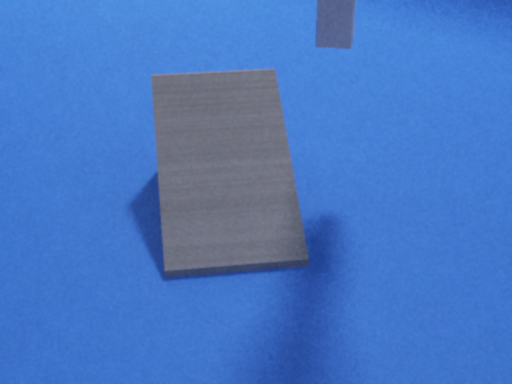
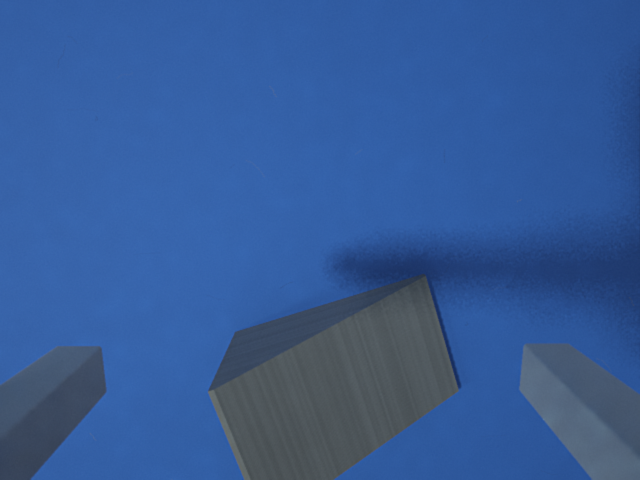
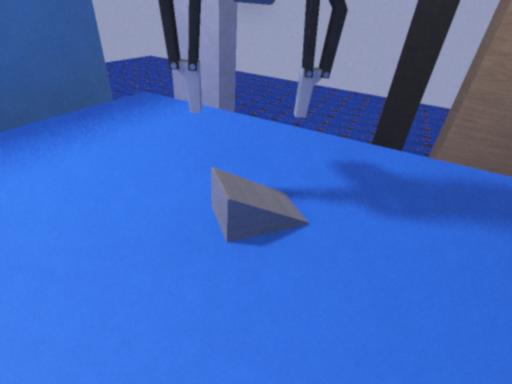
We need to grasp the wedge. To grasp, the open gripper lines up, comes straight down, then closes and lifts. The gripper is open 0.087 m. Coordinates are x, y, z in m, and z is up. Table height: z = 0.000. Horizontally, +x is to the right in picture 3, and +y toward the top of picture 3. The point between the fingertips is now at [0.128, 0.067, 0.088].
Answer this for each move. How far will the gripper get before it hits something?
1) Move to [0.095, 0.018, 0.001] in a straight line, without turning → About 0.080 m
